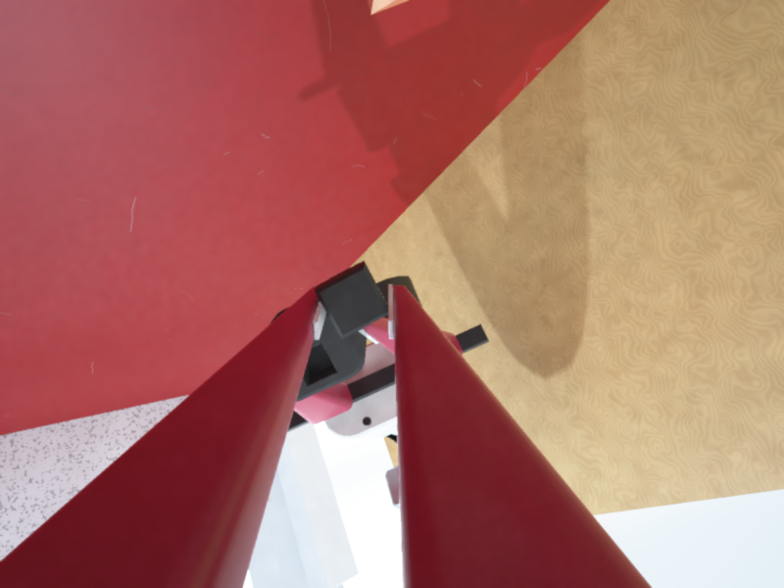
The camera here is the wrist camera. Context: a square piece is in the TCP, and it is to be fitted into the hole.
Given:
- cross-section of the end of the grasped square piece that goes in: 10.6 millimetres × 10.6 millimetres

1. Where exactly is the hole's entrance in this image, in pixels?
(314, 365)

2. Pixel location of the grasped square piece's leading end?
(352, 284)

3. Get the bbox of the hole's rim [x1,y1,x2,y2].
[291, 343, 337, 385]

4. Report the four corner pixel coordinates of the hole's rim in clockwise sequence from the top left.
(291, 357), (321, 343), (337, 372), (307, 385)

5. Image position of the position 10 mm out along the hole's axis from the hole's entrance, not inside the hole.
(309, 377)

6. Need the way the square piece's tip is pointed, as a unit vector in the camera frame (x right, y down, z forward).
[-0.08, -0.16, 0.98]

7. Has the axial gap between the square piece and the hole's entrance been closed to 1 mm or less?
yes

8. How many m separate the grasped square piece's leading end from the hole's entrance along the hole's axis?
0.0008 m

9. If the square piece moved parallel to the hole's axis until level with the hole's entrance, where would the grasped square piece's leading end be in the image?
(352, 284)

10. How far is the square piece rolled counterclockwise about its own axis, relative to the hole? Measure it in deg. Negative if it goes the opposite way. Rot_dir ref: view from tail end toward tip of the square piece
2

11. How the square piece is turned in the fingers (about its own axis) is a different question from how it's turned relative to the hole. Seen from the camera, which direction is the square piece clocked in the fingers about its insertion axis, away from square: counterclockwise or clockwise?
counterclockwise

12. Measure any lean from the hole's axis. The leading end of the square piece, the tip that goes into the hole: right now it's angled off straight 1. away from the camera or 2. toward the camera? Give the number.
1

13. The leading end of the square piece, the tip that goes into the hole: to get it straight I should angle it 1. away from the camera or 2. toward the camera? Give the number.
2

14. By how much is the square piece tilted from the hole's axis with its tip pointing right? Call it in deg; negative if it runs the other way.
-2

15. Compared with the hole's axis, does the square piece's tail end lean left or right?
right

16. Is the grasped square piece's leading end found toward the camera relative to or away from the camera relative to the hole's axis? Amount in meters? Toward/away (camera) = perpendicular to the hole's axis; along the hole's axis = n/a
toward, 0.0302 m

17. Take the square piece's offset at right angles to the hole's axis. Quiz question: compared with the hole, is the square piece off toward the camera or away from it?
Toward it
